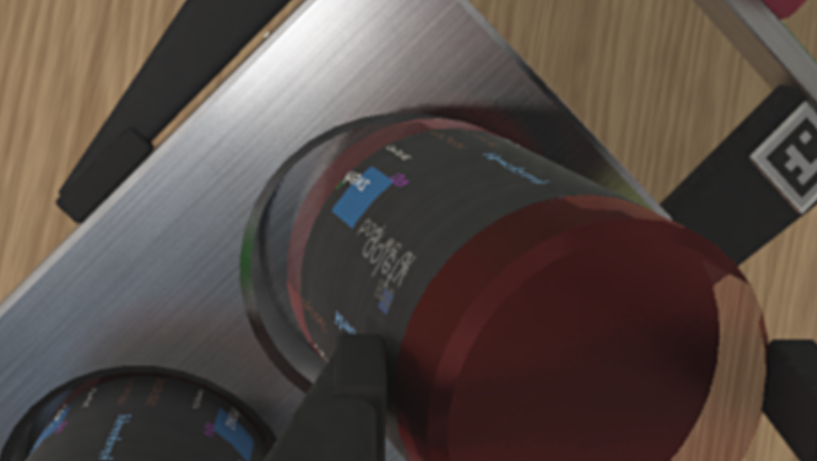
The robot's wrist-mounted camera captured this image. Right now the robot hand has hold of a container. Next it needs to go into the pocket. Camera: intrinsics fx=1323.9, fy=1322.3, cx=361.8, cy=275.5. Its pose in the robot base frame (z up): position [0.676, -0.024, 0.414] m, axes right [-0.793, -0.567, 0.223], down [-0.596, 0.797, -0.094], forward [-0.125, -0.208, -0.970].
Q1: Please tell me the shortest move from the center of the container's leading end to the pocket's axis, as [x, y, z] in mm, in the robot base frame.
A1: [-1.6, 6.0, -3.0]
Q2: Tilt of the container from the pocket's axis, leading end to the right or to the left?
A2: left
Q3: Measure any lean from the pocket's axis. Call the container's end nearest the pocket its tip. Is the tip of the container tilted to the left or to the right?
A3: The tip is tilted to the left.
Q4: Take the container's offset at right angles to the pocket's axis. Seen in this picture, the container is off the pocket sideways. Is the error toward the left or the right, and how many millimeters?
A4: Toward the right, 3.5 mm
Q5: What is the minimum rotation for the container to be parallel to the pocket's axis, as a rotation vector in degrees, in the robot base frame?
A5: [-11, 14, -7]
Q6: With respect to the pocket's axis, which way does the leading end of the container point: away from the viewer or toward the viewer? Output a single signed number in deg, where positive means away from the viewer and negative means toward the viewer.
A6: -3
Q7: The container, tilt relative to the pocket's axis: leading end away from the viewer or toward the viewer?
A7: toward
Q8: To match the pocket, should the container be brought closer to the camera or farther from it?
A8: Farther
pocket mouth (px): (402, 273)
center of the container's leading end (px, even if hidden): (419, 255)
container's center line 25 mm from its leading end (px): (474, 298)
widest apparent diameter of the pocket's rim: 304 px
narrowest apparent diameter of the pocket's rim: 288 px
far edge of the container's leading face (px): (428, 372)
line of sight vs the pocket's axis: 17°
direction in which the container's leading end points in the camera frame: [-0.31, -0.29, 0.90]
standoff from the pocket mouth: 9.3 mm
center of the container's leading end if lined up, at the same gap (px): (403, 288)
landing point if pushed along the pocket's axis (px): (417, 241)
